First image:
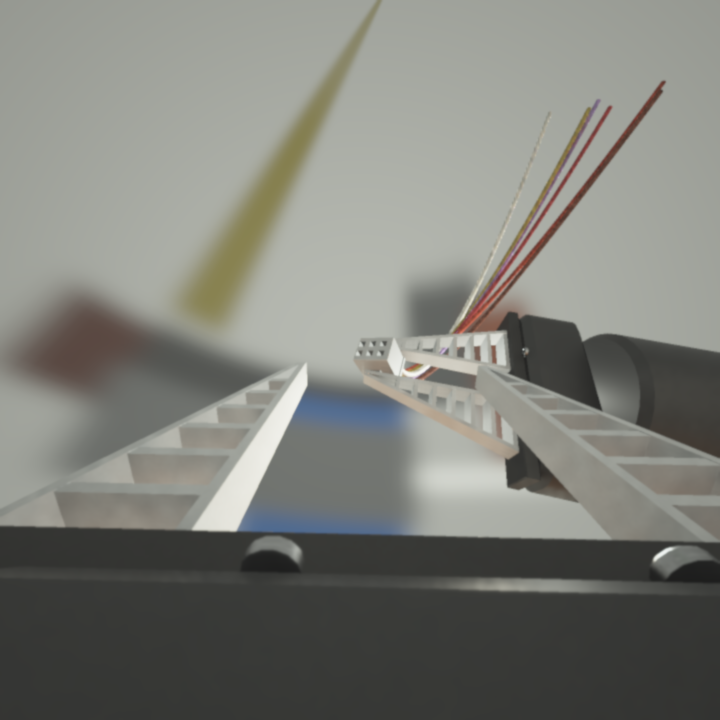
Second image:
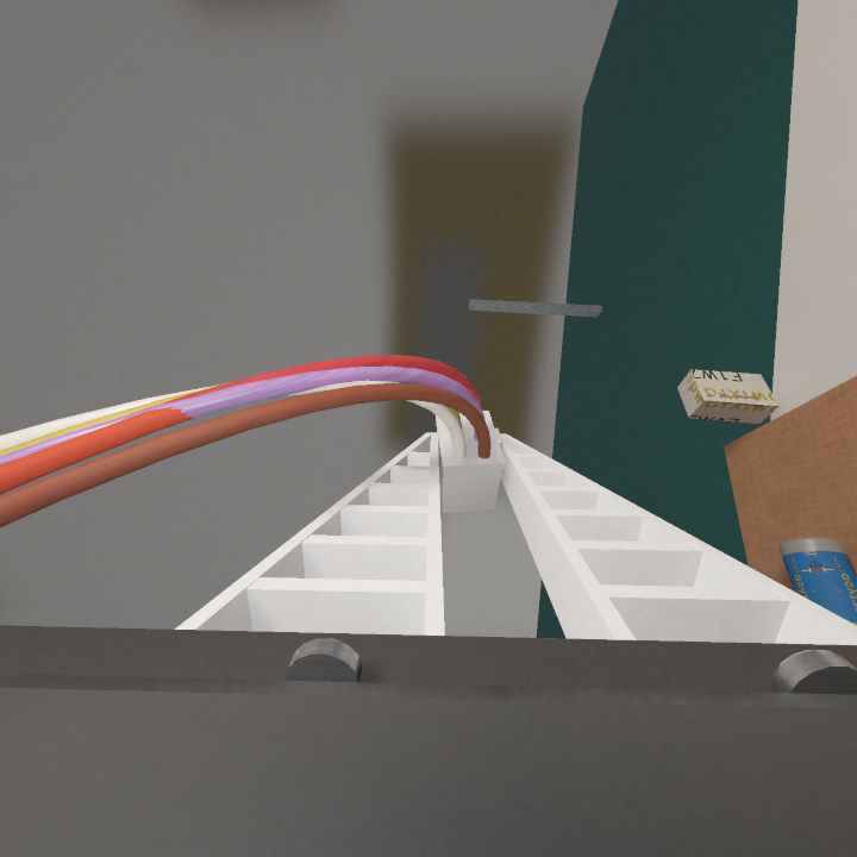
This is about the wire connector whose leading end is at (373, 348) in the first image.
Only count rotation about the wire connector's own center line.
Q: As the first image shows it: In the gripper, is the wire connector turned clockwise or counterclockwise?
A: clockwise
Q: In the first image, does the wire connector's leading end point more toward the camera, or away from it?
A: toward
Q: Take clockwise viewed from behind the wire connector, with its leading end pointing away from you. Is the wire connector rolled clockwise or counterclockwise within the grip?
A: counterclockwise
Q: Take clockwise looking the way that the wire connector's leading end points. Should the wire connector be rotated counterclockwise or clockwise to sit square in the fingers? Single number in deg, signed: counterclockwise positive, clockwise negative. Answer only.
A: -4.9
